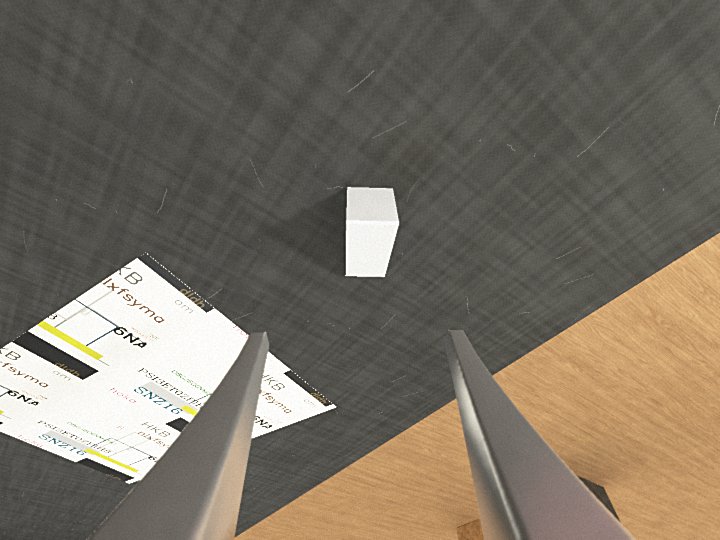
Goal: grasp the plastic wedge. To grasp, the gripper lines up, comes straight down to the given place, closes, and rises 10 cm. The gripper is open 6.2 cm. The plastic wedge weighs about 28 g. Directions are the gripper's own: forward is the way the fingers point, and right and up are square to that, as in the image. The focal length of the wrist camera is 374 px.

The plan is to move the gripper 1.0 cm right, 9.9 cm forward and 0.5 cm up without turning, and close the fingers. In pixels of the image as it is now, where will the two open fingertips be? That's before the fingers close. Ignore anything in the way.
(316, 192) and (429, 191)

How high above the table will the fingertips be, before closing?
0.5 cm

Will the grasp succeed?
Yes.
